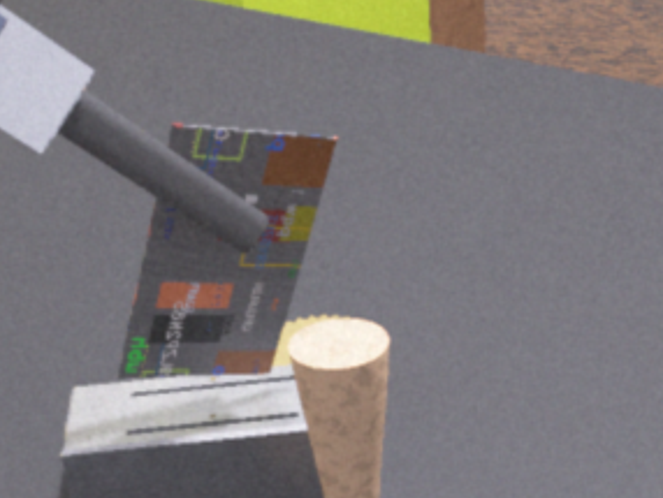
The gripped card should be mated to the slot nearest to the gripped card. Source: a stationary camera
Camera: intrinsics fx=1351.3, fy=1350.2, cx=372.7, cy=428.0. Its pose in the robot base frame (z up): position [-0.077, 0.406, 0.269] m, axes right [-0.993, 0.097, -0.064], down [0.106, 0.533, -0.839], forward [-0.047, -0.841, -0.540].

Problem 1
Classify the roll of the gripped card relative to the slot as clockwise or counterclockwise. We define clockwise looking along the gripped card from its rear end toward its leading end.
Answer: counterclockwise
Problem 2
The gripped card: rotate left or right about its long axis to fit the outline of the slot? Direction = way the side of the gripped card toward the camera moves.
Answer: left
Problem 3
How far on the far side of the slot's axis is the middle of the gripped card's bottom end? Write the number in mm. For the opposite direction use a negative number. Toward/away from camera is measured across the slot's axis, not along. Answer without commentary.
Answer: 7.5
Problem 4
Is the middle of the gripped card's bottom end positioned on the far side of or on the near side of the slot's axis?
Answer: far side
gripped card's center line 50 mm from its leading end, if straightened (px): x=173, y=235
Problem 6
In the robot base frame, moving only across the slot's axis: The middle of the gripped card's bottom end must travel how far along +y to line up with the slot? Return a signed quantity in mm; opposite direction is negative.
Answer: 7.2
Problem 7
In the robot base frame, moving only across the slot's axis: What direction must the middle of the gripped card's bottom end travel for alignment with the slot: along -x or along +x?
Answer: -x
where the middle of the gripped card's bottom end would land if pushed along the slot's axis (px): x=201, y=413
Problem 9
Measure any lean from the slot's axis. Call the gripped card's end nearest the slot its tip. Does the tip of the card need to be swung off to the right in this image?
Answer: Yes.
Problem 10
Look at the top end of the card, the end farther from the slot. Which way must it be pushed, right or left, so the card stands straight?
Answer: Left
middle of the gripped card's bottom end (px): x=196, y=376
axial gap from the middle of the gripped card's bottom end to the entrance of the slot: 14.3 mm
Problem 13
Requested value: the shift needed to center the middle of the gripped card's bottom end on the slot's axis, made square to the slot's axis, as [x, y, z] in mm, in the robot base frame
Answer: [-3.6, 7.2, 0.0]
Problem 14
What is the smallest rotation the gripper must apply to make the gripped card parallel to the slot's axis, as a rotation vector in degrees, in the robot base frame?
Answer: [1, 20, 0]
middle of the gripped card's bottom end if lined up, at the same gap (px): x=206, y=386
